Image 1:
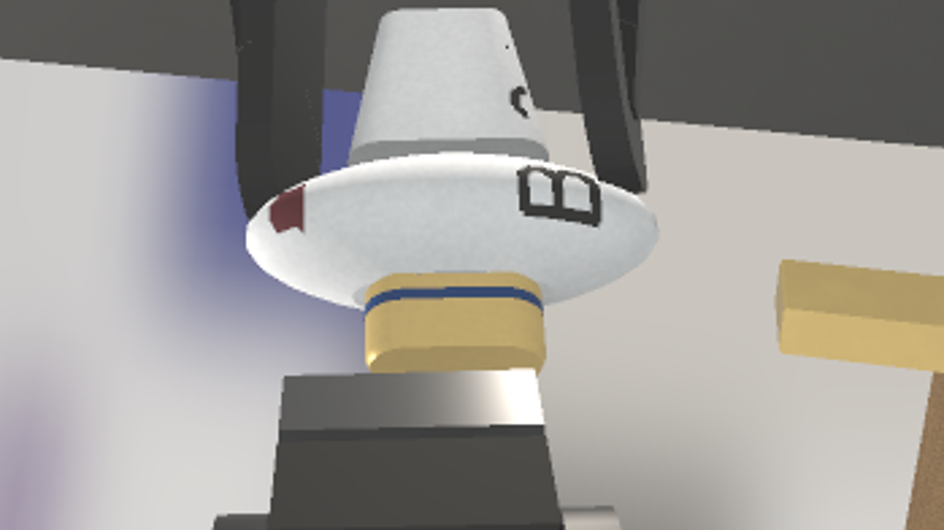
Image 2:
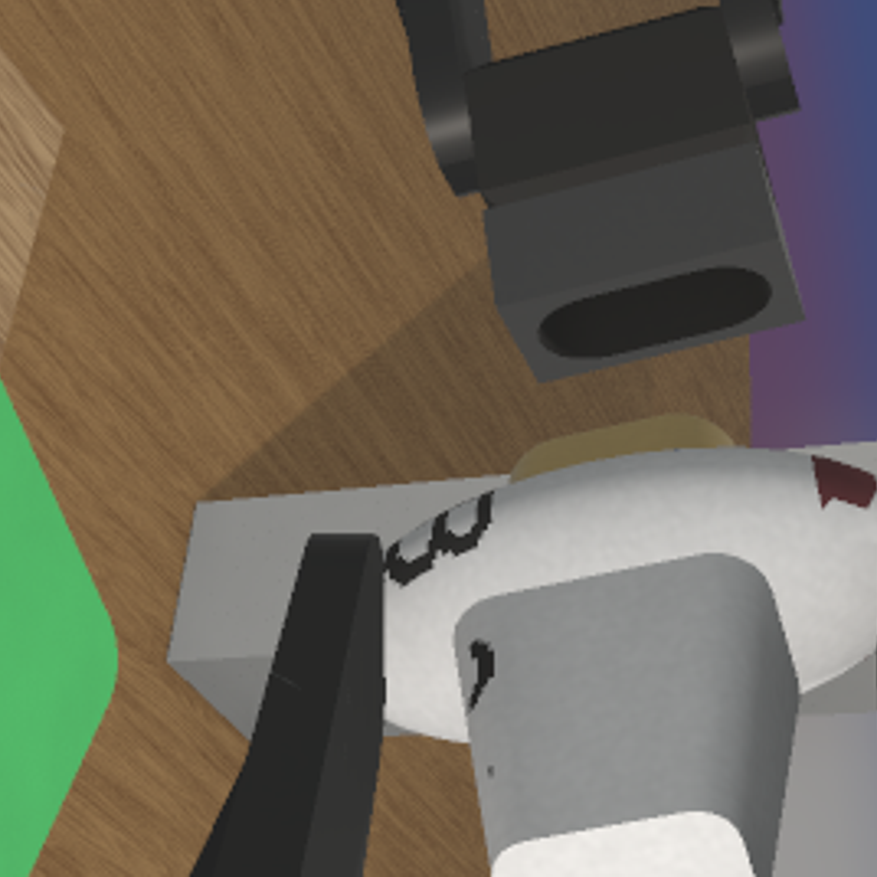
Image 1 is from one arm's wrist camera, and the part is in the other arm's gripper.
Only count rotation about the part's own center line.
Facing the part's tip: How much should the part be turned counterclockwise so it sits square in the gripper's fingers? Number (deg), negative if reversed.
14
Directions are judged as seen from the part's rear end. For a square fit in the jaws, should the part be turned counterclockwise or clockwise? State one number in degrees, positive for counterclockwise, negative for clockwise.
-14
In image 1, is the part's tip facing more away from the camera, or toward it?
toward
